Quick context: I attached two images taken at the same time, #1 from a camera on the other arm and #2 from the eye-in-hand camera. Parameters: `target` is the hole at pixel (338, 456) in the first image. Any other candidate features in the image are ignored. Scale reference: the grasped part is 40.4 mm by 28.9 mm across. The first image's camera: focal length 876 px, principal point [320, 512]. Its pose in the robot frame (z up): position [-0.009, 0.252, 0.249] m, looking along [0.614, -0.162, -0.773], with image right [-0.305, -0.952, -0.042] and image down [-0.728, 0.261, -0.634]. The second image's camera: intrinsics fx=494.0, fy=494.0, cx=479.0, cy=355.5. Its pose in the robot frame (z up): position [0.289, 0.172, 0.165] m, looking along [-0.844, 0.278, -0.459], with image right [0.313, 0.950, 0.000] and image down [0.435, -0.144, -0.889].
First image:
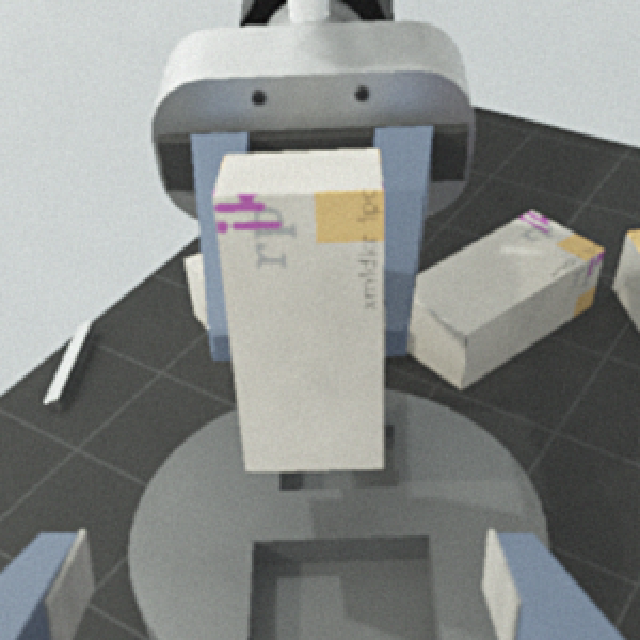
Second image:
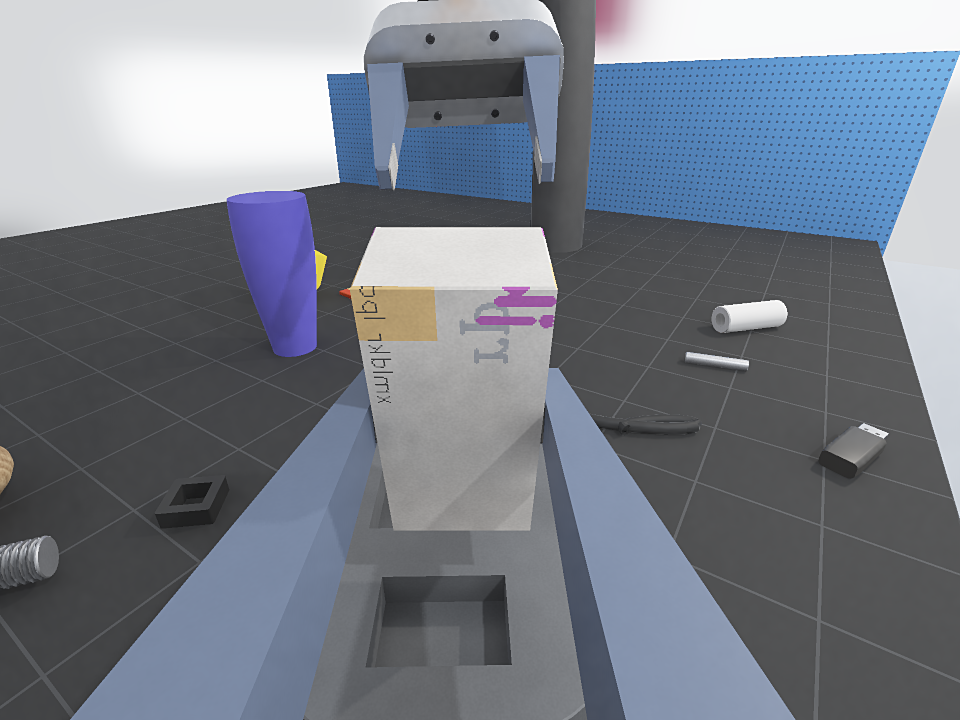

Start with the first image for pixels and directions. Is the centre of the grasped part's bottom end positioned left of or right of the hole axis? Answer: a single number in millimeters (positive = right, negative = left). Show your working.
Leading end at [315, 442], hole at [338, 456]
Gap along the axis ≈ 30.4 mm
Pushed straight in, it lands at [319, 505]
Its miss has a component of 21.5 px left
Scale that way ≈ 2.91 px/mm
Offset = 21.5 / 2.91 = 7.4 mm
Answer: -7.4
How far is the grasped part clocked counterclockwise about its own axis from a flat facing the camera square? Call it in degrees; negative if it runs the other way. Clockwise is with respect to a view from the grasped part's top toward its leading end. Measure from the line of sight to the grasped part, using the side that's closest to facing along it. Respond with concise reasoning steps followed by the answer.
Across its leading end, its midline runs from [251, 444] to [379, 441]
Square to the camera, that would run from [251, 446] to [378, 439]
So it's rolled about 3° clockwise
Answer: -3
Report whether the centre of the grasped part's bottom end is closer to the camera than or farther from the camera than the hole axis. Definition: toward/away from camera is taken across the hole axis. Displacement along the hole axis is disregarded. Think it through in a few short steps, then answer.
The first image: leading end at [315, 442], hole at [338, 456]
The second image: leading end at [463, 490], hole at [441, 617]
Let g be the gap along the axis, d the offset away from the first image's camera, and s the offset to the right in the first image
s ≈ -7.4 mm
In the first image it looks 4.5 mm out along the axis: 0.68 g + 0.73 d + 0.01 s = 4.5
In the second image it looks 34.9 mm out along the axis: 0.57 g - 0.82 d + 0.06 s = 34.9
Solving: g = 30.4 mm, d = -22.0 mm
Answer: Closer
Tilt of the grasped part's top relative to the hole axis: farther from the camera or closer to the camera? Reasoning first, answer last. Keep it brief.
Leading end at [315, 442]
50 mm back along its center line: [306, 292]
If it were straight, that would be at [306, 311]
The difference has a component of 21.3 px farther from the camera
At about 2.31 px/mm, that's 21.3 / 2.31 = 9.2 mm
Its top leans asin(9.2 / 50) = 11° that way, so its leading end points closer to the camera
Answer: Farther
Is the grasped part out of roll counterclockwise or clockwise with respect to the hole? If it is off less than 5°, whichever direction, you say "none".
none
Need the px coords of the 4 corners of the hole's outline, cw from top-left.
[280, 428], [394, 424], [399, 486], [279, 490]
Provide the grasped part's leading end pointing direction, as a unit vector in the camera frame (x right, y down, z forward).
[0.04, 0.77, 0.64]
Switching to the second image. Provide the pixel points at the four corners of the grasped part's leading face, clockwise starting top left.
[406, 456], [521, 457], [528, 530], [395, 529]
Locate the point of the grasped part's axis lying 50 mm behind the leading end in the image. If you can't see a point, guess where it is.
[459, 370]
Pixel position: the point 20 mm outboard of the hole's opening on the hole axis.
[439, 572]
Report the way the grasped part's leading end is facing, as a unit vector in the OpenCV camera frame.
[0.00, 0.79, 0.61]
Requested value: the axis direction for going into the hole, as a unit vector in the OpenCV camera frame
[0.00, 0.89, 0.46]
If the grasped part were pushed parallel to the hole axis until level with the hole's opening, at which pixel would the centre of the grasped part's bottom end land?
[464, 557]
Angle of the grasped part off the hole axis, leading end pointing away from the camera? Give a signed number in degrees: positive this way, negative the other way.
11
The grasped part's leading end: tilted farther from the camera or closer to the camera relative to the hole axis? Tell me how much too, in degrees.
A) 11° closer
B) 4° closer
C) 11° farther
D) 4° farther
C
